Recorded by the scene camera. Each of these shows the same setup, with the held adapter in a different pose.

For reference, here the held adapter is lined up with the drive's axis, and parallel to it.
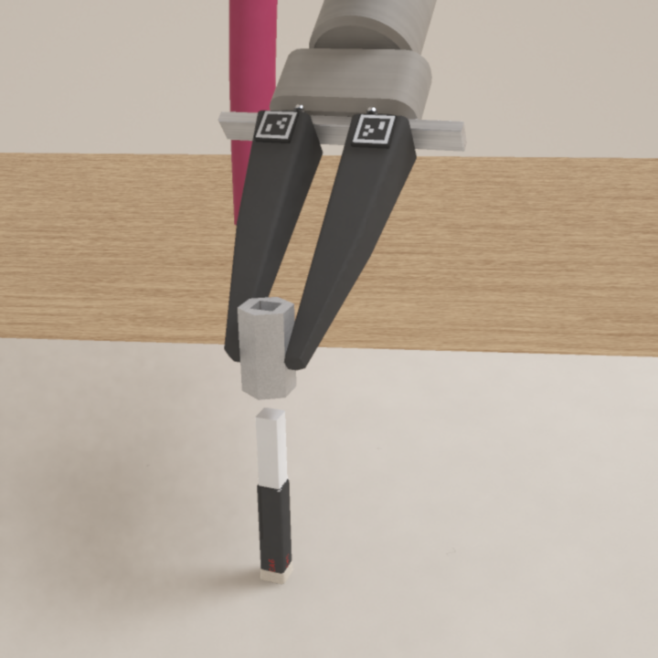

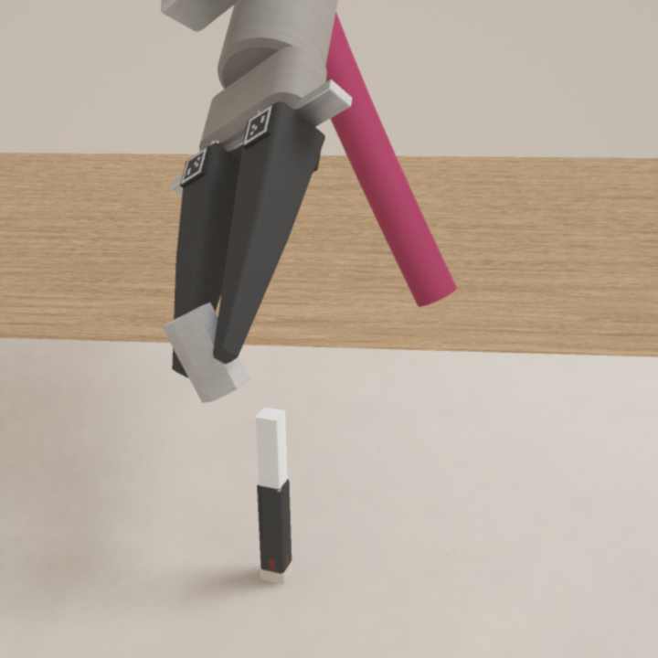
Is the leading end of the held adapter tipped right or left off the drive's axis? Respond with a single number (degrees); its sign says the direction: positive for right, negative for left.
24
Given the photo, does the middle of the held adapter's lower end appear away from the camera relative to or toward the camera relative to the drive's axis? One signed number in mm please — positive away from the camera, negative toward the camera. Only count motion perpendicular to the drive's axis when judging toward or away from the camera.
10
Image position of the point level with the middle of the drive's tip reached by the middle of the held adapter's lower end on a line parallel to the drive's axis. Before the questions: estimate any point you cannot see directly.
(227, 405)
